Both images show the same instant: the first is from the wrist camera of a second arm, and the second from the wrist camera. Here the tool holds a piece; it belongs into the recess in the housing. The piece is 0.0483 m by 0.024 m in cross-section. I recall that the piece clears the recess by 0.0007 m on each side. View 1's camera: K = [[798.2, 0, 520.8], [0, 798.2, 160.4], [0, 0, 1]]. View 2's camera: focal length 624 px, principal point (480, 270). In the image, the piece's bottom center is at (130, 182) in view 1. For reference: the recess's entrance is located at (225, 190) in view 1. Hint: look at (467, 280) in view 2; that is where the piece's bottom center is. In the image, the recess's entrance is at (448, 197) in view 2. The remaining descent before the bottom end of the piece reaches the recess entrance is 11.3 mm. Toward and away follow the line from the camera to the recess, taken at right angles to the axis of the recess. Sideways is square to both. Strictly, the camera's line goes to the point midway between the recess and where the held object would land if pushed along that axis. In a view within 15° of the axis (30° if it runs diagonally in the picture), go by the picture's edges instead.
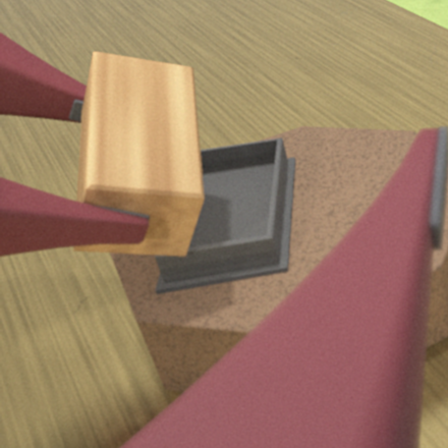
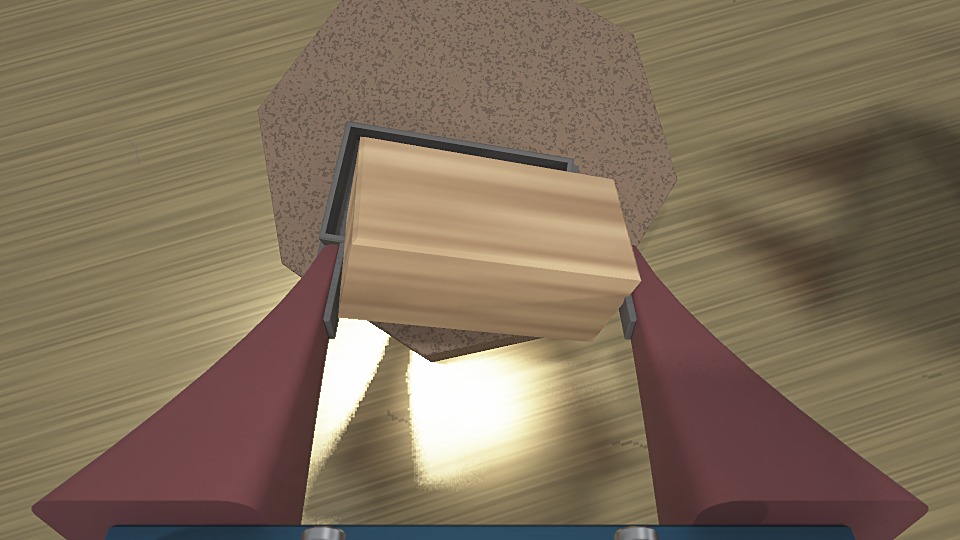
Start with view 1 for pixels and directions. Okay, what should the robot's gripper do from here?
Tilt the piece's tail end 23 degrees left and 20 degrees away from the camera, pivoting on its bottom. Turn it 10 degrees clockwise, as seen from its tail end. Shift the piece 21 mm right and 2 mm away from the camera. Then guide it straight in.
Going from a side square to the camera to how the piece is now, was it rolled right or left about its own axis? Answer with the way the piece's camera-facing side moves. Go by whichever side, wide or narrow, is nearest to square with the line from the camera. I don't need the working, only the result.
right
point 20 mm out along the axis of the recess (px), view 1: (205, 126)
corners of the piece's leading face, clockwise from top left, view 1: (84, 116), (174, 127), (181, 255), (76, 250)
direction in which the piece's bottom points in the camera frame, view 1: [-0.44, 0.71, 0.55]
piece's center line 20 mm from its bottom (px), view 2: (497, 212)
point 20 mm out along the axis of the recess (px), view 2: (442, 163)
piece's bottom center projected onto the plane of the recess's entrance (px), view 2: (468, 290)
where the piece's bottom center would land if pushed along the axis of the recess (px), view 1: (144, 218)
